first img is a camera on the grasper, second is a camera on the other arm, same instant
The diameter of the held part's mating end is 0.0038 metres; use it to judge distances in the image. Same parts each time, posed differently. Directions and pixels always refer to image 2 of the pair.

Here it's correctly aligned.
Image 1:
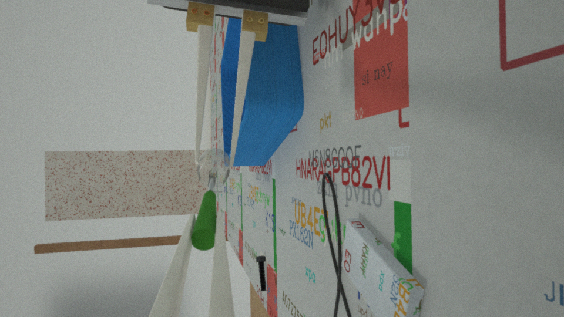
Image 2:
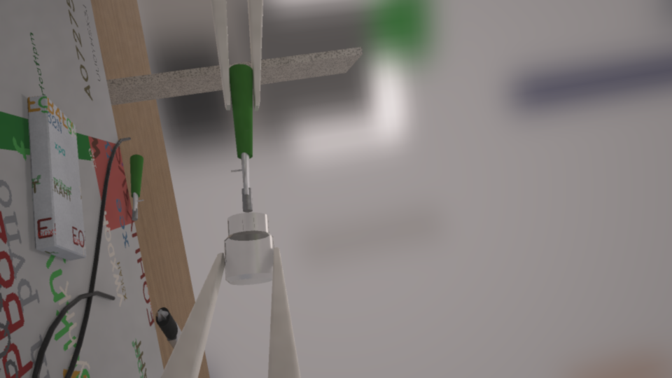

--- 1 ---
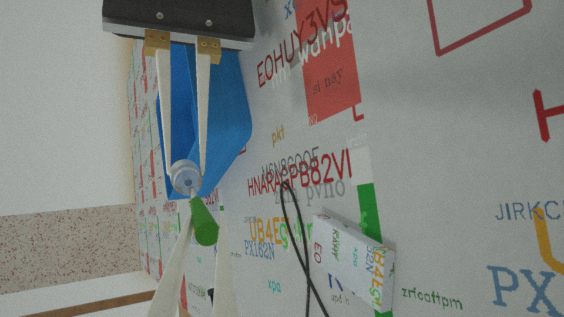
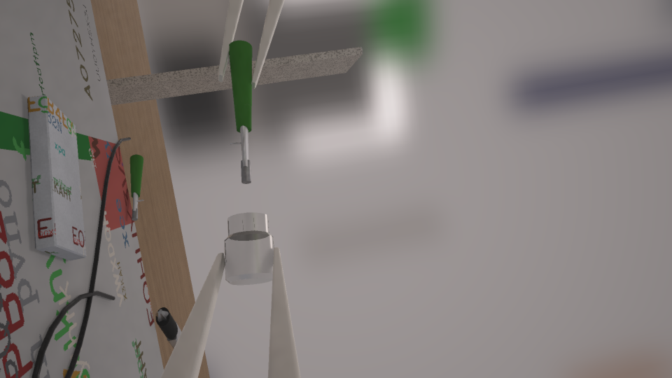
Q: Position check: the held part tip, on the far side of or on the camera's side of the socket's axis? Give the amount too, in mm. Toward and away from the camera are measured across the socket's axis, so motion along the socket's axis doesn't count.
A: 0 mm
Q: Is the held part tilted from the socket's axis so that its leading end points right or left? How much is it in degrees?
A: 0 degrees
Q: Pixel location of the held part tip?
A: (246, 182)
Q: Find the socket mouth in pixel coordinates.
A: (248, 218)

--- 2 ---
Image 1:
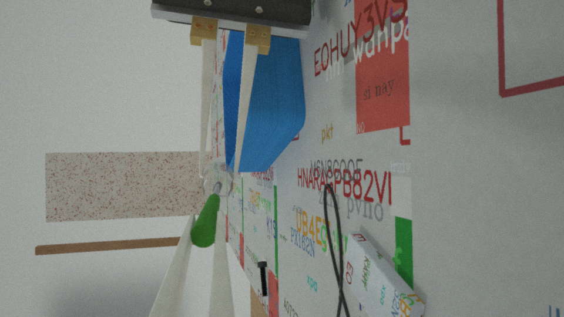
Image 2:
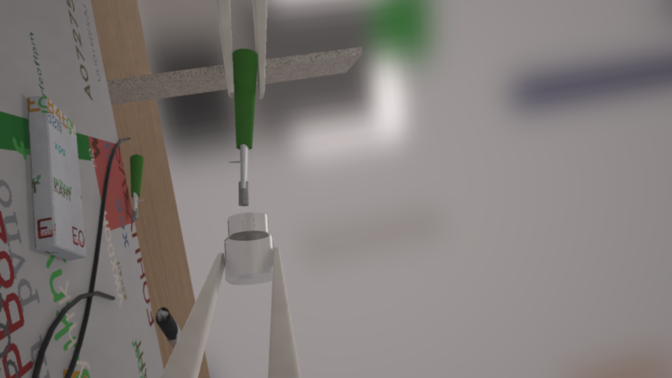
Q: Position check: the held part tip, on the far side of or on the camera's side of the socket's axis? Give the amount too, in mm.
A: Camera's side, 5 mm
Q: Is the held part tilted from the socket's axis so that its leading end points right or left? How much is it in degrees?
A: Left, 3 degrees
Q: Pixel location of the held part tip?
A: (243, 205)
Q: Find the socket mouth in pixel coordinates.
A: (248, 218)
